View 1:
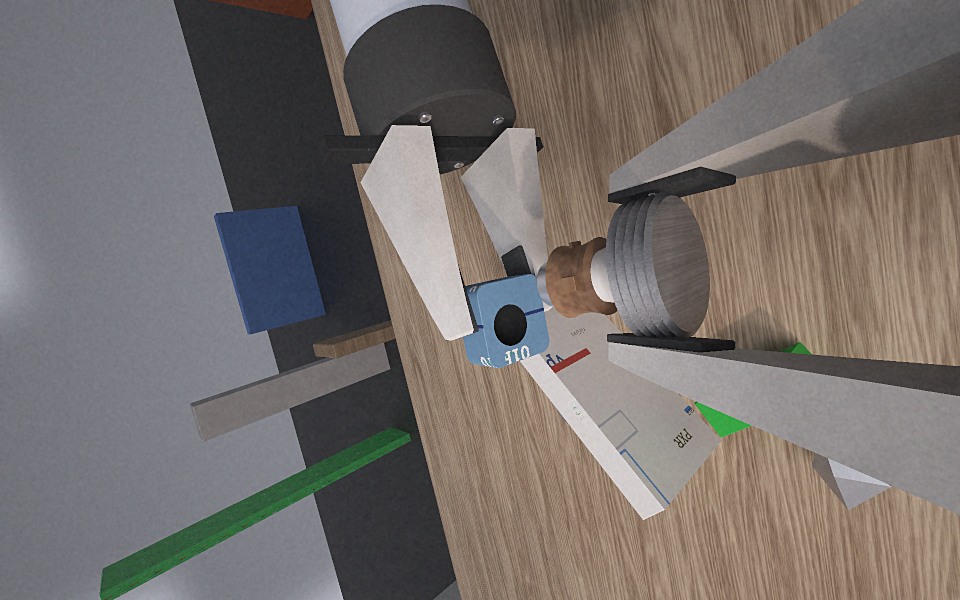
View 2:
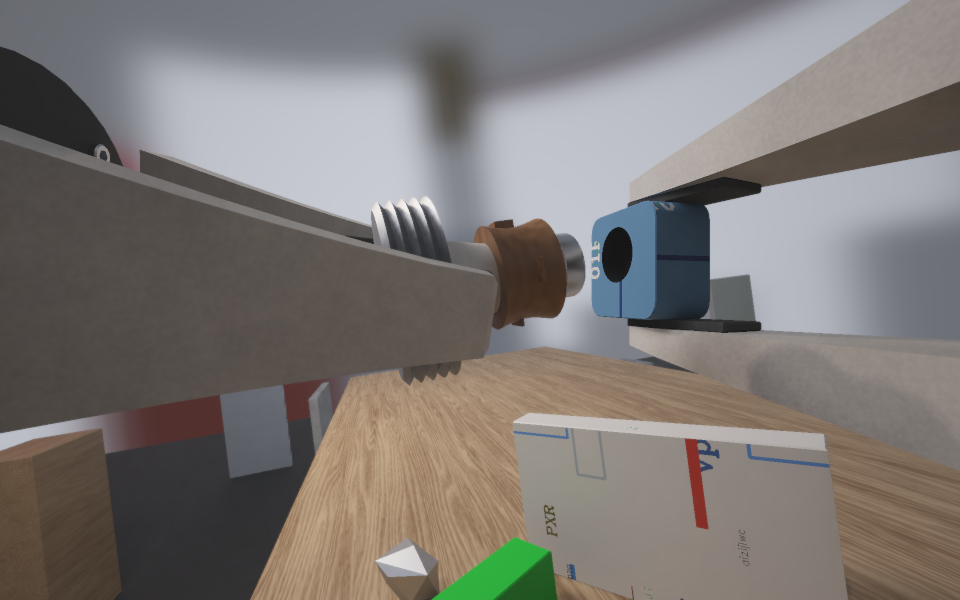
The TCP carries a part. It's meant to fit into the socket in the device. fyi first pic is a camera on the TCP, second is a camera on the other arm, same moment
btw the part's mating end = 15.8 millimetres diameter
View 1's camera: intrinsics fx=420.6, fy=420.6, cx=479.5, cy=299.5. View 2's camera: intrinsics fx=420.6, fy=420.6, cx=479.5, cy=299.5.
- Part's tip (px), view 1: (550, 284)
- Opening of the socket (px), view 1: (510, 325)
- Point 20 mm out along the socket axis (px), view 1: (546, 325)
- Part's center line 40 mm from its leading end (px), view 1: (666, 266)
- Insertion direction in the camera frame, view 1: [-0.55, 0.04, 0.84]
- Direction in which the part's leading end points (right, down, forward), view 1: [-0.68, 0.10, 0.73]
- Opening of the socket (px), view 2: (616, 255)
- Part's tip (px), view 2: (569, 264)
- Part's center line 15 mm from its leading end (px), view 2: (512, 274)
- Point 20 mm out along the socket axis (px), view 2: (551, 253)
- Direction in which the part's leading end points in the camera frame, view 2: [0.95, -0.18, 0.26]
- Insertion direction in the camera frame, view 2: [0.97, 0.00, 0.24]
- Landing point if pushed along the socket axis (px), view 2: (645, 266)
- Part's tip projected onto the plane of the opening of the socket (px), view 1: (512, 288)
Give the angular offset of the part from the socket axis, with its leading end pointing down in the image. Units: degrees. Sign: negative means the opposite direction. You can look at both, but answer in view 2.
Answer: -10
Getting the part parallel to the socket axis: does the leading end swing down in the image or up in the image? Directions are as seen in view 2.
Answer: Down
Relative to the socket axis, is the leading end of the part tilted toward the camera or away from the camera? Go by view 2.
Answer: Away
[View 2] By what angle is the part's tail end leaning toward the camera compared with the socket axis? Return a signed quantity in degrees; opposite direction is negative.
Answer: 3
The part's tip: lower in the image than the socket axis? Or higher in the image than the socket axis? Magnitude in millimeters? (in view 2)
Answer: Lower, 3 mm
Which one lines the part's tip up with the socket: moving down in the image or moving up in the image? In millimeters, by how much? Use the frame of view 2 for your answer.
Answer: Up, 3 mm
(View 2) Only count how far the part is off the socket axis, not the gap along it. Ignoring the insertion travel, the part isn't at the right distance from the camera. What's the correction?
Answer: Move it farther from the camera.
